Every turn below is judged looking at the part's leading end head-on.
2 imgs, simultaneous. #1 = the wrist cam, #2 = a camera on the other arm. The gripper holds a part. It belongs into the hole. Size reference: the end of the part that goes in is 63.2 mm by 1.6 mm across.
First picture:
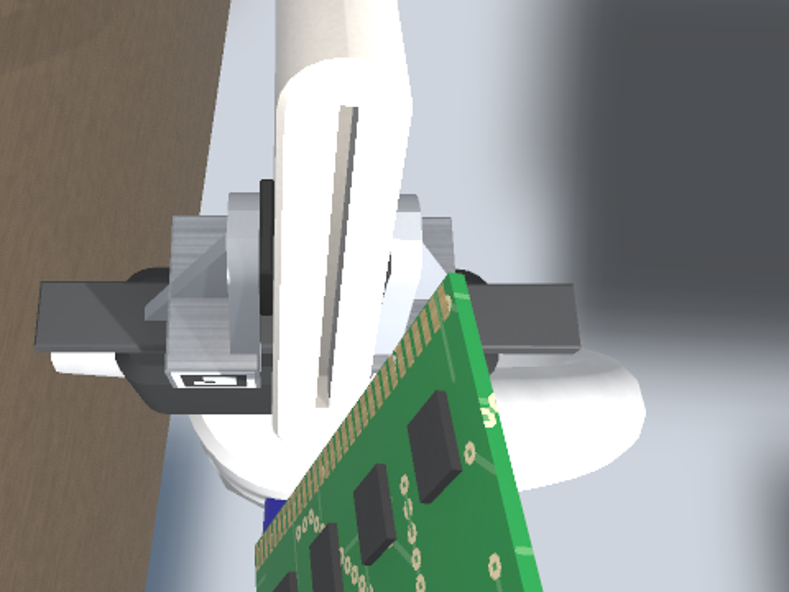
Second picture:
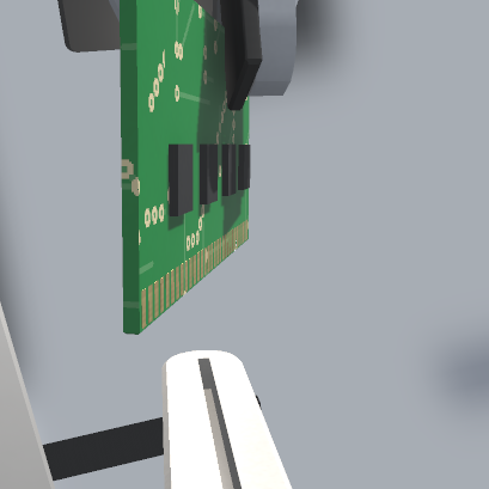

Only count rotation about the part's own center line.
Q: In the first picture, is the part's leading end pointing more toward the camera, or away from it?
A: Away
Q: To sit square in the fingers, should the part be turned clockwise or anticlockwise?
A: Clockwise
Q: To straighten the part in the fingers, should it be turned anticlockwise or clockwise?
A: Clockwise
